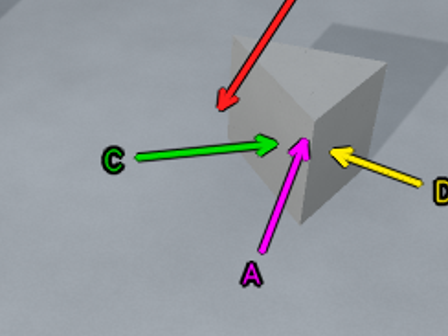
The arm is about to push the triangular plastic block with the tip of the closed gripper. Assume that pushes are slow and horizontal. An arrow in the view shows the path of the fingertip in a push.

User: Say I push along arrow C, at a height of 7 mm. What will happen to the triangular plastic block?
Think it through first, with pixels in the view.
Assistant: The push goes from [138, 157] to [273, 143].
In the view, it goes mostly right.
The center of mass is at [303, 126]. Projected to the push's height, it's at [298, 157].
The push's line passes above the center of mass.
Pushing right, above the center of mass, turns it clockwise.
Answer: It slides, and turns clockwise by about 55° (seen from above).
